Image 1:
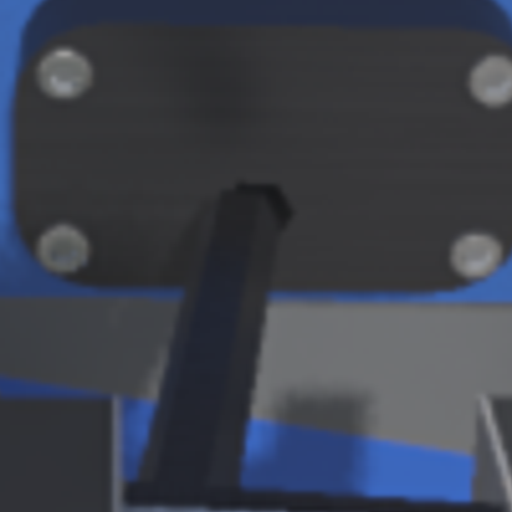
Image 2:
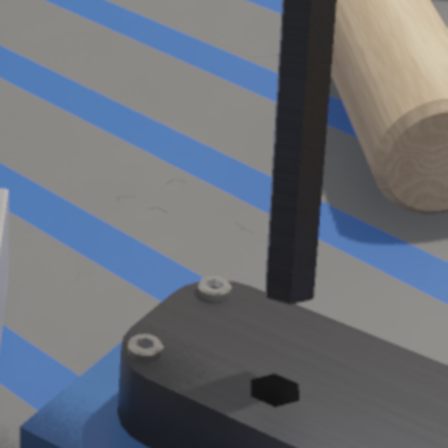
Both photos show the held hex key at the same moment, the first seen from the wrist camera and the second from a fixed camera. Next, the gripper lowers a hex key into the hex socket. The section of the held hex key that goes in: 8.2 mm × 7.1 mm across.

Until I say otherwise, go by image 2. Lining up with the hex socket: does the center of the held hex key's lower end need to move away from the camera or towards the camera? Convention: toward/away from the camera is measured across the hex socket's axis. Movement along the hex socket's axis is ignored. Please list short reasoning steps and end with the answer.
Image 2: tip at (289, 294), hex socket at (274, 390)
Image 1: tip at (240, 222), hex socket at (255, 213)
Let g be the gap along the axis, d the offset away from image 2's camera, and s the offset to the right in image 2
s ≈ 0.2 mm
In image 2 it looks 14.7 mm out along the axis: 0.78 g + 0.62 d = 14.7
In image 1 it looks 0.7 mm out along the axis: 0.46 g - 0.85 d - 0.25 s = 0.7
Solving: g = 13.7 mm, d = 6.5 mm
So: towards
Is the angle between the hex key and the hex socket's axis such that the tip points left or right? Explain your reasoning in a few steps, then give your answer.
Tip at (289, 294)
30 mm back along its center line: (301, 106)
If it were straight, that would be at (312, 120)
The difference has a component of 13.0 px left
At about 7.2 px/mm, that's 13.0 / 7.2 = 1.8 mm
Its tail end leans asin(1.8 / 30) = 3° that way, so its tip points right
So: right
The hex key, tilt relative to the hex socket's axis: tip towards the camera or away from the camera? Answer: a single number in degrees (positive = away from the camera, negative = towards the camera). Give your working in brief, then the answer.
If it were straight, the hex key would be seen about 55° from end-on
It's seen about 65° from end-on
Its tail end leans 65 - 55 = 10° away from the camera, so its tip points towards the camera
So: -10
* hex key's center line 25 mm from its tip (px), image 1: (222, 313)
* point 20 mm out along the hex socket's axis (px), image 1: (266, 302)
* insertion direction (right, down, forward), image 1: [0.00, -0.51, 0.86]
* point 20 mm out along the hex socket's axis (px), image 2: (289, 284)
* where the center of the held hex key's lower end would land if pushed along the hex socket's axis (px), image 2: (279, 365)
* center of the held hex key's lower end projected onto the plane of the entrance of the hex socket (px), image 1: (234, 164)
